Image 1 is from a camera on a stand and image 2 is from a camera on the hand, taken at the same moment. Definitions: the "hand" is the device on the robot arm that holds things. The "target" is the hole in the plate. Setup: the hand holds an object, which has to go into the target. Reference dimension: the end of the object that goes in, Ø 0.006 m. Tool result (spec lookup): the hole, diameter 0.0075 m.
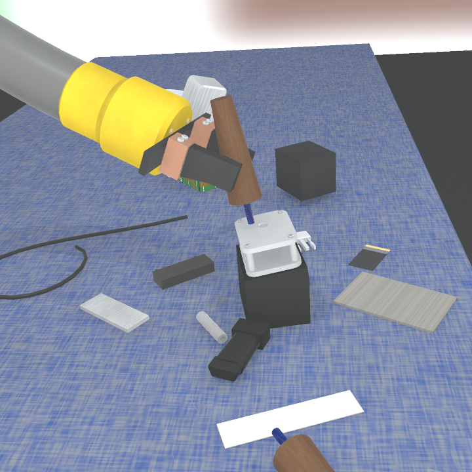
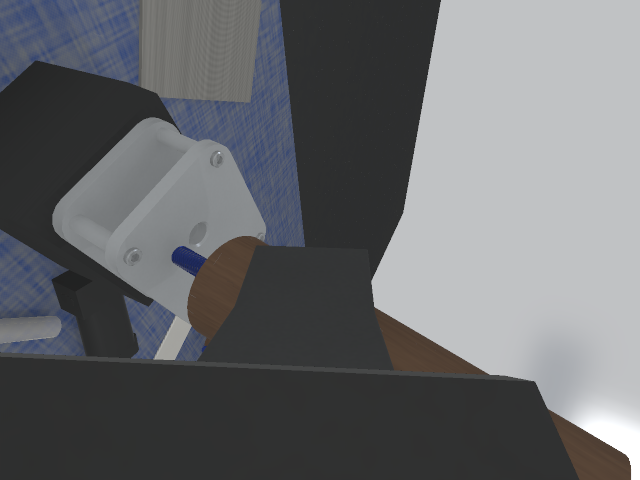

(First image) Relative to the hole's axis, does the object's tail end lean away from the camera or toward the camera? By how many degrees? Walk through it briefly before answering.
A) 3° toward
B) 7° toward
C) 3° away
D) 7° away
If it were straight, the object would be seen about 64° from end-on
It's seen about 71° from end-on
Its tail end leans 71 - 64 = 7° away from the camera, so its leading end points toward the camera
=> D
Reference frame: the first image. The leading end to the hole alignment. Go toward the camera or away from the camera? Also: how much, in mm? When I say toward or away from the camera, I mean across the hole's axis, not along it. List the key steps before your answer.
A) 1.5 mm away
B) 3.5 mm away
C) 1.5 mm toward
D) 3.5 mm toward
The first image: leading end at [251, 223], hole at [263, 225]
The second image: leading end at [179, 254], hole at [199, 234]
Let g be the gap along the axis, d the offset away from the first image's camera, and s the offset to the right in the first image
s ≈ -9.5 mm
In the first image it looks 3.4 mm out along the axis: 0.89 g + 0.45 d = 3.4
In the second image it looks -2.0 mm out along the axis: 0.81 g - 0.56 d + 0.18 s = -2.0
Solving: g = 2.1 mm, d = 3.5 mm
=> D
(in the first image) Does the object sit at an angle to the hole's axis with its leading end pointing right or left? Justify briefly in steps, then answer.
Leading end at [251, 223]
50 mm back along its center line: [237, 167]
If it were straight, that would be at [240, 169]
The difference has a component of 2.4 px left
At about 1.22 px/mm, that's 2.4 / 1.22 = 2.0 mm
Its tail end leans asin(2.0 / 50) = 2° that way, so its leading end points right
=> Right
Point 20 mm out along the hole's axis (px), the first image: [259, 203]
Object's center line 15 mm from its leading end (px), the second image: [214, 275]
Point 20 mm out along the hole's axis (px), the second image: [249, 261]
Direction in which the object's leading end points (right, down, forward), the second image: [-0.81, -0.36, 0.47]
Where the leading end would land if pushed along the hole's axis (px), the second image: [174, 252]
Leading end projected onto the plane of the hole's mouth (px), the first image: [251, 225]
